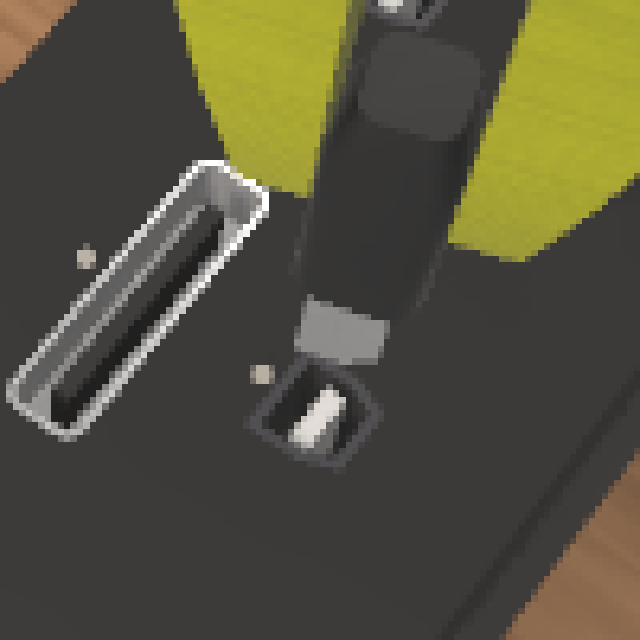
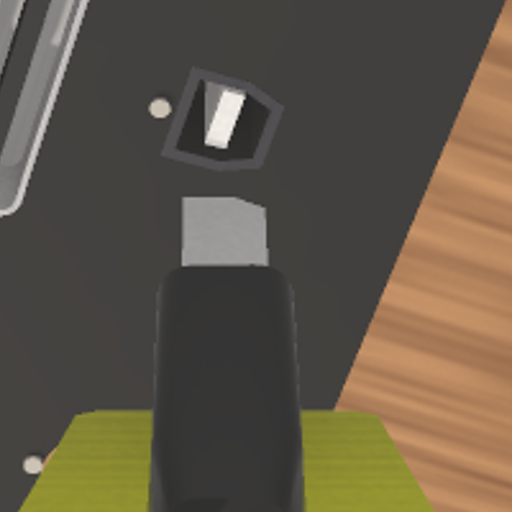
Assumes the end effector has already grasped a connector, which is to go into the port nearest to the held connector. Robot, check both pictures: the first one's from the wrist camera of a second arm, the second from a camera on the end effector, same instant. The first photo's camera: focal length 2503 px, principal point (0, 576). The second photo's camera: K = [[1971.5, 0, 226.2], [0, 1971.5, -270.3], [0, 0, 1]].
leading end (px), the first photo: (345, 324)
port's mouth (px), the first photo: (319, 413)
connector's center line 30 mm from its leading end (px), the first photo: (402, 141)
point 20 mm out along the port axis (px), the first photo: (348, 313)
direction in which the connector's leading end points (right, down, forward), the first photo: [-0.02, 0.38, 0.92]
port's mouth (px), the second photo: (224, 124)
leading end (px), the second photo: (224, 232)
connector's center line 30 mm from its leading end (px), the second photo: (226, 469)
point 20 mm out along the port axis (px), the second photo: (224, 248)
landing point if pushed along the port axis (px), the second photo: (224, 123)
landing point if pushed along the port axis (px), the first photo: (319, 413)

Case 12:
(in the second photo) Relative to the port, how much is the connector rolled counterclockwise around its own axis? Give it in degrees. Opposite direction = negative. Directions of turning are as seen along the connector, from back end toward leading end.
18

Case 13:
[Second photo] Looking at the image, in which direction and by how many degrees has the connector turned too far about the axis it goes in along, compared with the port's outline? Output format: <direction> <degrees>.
counterclockwise 18

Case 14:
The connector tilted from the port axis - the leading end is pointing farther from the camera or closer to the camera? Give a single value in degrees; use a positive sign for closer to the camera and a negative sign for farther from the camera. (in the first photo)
0

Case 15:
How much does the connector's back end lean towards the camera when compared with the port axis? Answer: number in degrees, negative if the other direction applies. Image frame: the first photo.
0
